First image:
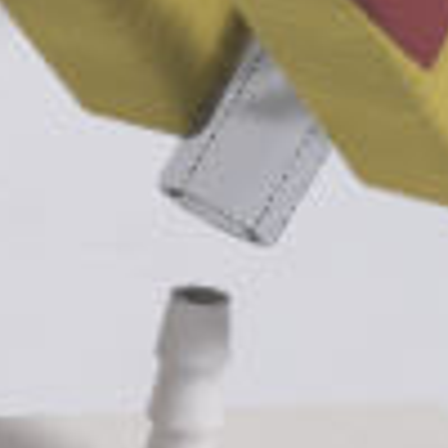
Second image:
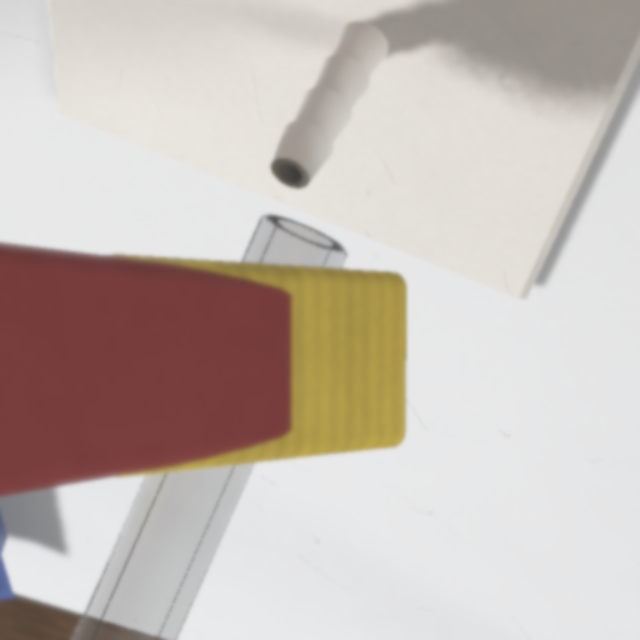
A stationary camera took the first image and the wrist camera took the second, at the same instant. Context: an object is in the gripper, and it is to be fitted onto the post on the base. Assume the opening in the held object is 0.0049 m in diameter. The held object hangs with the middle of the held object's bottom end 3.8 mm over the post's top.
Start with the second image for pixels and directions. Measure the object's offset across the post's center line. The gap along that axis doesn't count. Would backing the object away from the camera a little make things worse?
Yes
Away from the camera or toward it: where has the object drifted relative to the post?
Away from it
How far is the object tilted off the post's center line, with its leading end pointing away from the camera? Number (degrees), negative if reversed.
-25
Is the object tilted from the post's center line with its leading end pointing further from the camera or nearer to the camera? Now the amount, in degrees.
25 deg nearer
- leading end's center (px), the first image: (213, 216)
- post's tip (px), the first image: (200, 295)
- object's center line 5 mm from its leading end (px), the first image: (257, 142)
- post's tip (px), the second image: (290, 173)
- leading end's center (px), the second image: (305, 233)
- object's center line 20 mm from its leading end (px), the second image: (204, 459)
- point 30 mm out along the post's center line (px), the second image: (121, 473)
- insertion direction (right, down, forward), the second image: [0.44, -0.80, 0.42]
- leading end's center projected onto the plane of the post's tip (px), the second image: (323, 199)
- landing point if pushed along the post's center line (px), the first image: (205, 276)
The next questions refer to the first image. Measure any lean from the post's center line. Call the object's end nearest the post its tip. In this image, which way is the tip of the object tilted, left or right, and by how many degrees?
Left, 23 degrees
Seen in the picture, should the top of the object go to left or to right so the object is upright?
left
